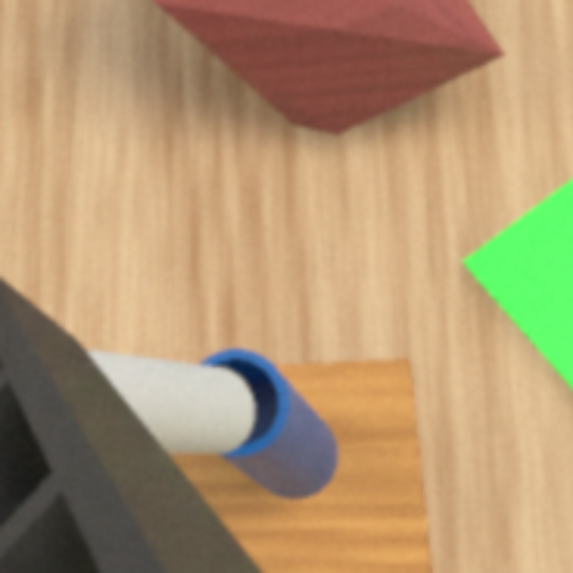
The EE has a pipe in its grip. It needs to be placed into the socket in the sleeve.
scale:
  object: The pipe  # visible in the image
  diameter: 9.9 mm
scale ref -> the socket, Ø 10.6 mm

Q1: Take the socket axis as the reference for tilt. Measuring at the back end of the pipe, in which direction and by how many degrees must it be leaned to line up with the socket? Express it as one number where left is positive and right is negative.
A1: -13°
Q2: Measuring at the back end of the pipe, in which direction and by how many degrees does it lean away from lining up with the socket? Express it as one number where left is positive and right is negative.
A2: +13°
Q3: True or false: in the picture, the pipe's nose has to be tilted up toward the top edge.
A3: False
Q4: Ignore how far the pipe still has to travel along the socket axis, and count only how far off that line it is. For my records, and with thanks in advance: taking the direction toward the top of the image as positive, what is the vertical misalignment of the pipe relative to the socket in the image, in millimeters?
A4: -2.2 mm
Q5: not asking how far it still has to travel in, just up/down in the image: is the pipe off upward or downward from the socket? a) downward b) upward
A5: a
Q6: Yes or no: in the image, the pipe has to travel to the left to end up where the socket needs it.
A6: No
